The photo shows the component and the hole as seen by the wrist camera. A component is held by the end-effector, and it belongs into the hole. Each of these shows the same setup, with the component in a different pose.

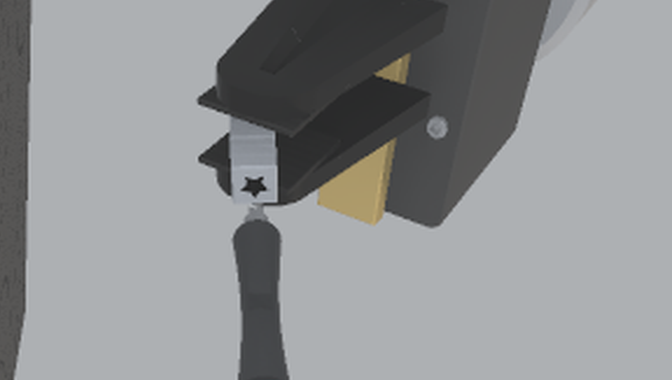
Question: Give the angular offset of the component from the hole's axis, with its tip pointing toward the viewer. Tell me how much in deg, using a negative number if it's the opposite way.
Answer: 0
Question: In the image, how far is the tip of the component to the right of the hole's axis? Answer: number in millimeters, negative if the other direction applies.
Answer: 0.0
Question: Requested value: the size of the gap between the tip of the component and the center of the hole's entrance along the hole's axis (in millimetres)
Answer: 7.3 mm

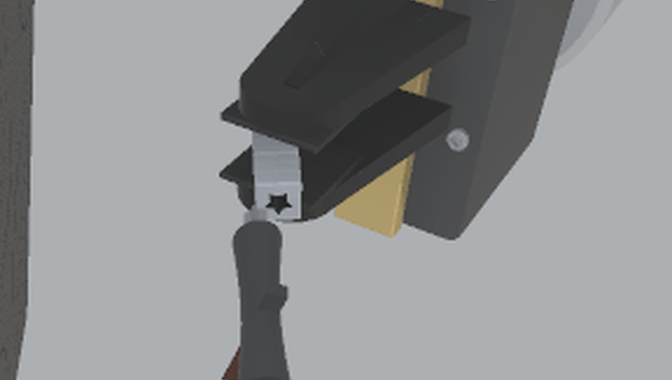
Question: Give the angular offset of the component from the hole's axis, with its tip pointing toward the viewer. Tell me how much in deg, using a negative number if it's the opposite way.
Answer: 0
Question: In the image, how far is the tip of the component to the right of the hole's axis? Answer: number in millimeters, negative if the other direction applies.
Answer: -4.1
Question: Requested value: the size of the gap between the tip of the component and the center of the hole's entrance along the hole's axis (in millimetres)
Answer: 2.8 mm

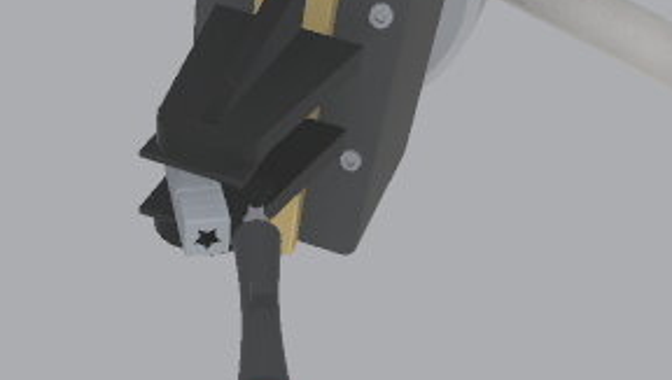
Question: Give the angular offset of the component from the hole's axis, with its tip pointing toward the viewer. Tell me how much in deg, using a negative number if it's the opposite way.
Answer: -3
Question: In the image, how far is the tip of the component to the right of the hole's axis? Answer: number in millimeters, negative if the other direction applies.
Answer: 9.5
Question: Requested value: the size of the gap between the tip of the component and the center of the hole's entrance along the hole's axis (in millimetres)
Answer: 0.5 mm

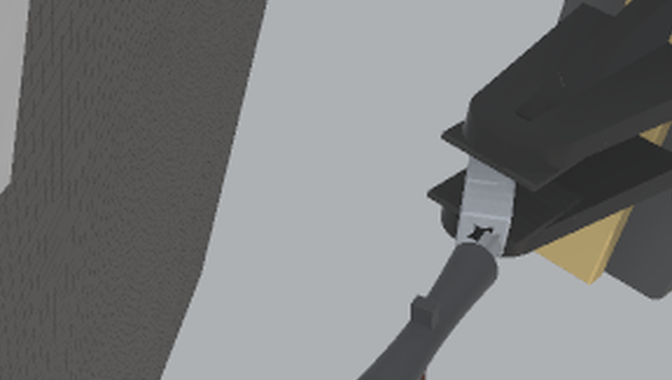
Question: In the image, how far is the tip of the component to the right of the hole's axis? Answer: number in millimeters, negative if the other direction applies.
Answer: 1.9
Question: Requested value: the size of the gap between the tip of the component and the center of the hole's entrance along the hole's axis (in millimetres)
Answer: 0.8 mm

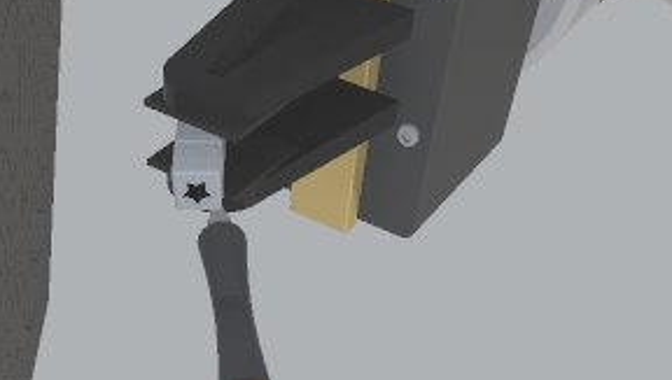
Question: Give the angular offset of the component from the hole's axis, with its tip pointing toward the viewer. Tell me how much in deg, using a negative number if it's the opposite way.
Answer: -1
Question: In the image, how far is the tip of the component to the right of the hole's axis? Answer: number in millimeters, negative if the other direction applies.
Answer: 4.0
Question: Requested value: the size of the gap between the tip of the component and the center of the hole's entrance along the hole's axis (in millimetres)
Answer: 3.3 mm
